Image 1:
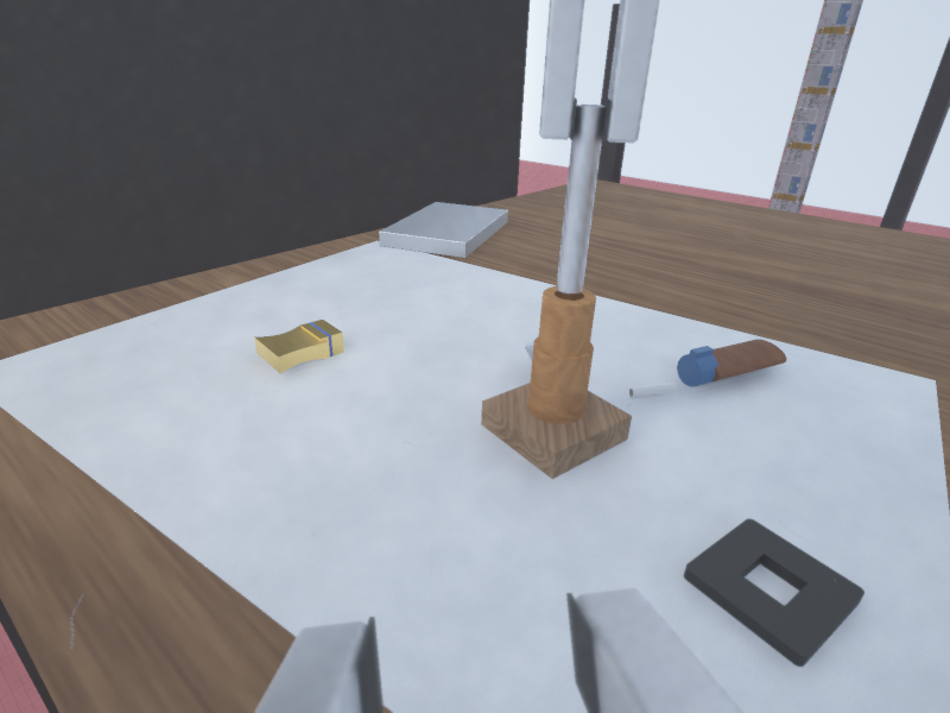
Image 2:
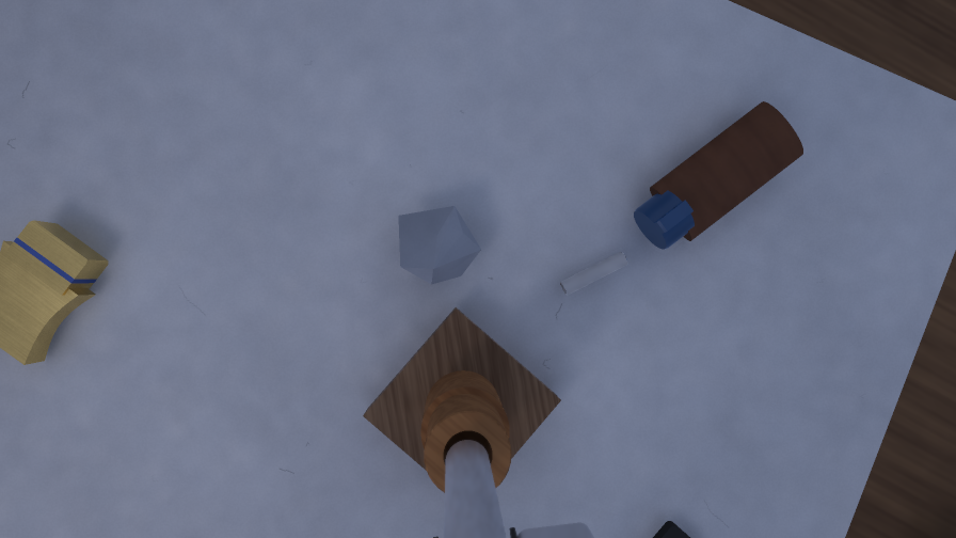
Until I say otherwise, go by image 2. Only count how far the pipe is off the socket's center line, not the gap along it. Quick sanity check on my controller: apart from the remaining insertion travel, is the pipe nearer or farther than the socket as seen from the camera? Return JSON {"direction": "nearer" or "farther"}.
{"direction": "farther"}
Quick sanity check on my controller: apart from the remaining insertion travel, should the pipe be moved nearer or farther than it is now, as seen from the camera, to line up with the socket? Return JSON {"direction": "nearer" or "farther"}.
{"direction": "nearer"}
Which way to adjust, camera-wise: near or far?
Near.
